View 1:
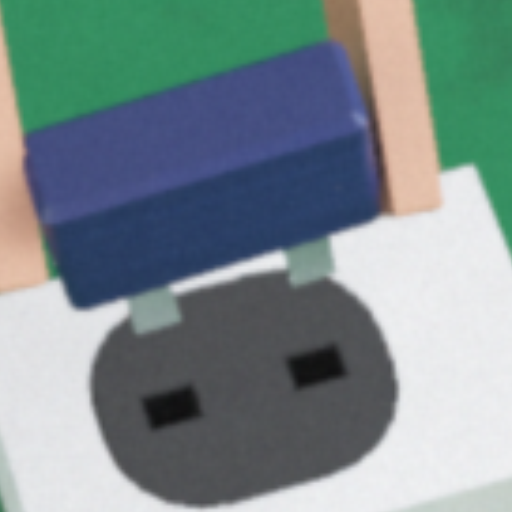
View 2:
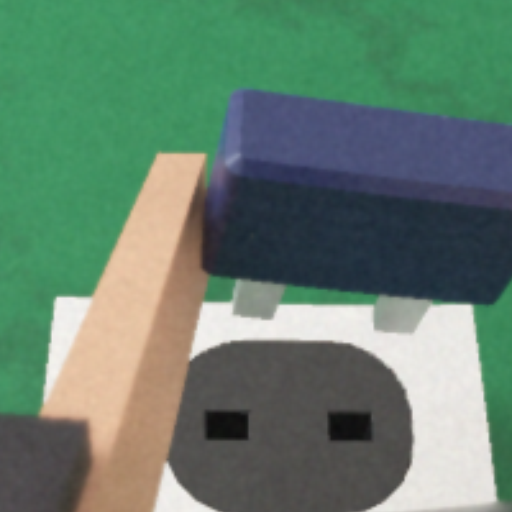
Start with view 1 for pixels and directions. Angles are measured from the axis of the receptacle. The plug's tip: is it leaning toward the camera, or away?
away
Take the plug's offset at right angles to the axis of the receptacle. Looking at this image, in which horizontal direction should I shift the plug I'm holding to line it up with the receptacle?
To the right.
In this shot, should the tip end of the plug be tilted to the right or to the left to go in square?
It should be tilted to the left.
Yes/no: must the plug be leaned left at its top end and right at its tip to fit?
no
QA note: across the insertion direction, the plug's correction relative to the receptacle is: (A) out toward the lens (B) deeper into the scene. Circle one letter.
B
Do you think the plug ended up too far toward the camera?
Yes
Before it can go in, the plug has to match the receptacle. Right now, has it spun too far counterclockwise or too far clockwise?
clockwise
